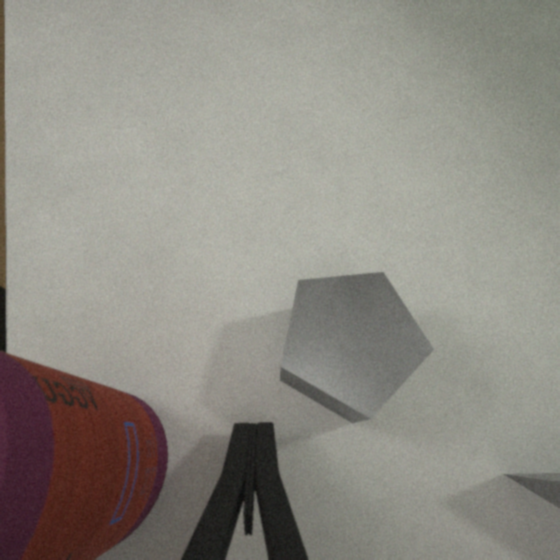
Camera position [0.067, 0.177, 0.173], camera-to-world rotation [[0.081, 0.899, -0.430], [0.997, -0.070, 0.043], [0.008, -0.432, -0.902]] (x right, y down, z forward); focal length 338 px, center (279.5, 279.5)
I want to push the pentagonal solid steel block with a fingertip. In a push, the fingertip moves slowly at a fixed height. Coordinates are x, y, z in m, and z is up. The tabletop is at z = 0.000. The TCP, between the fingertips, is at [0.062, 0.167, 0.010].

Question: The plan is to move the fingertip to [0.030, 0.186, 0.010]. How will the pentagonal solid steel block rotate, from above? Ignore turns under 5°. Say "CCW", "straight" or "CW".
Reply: CW

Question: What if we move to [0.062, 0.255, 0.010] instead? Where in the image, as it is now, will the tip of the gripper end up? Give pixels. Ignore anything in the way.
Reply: [448, 414]
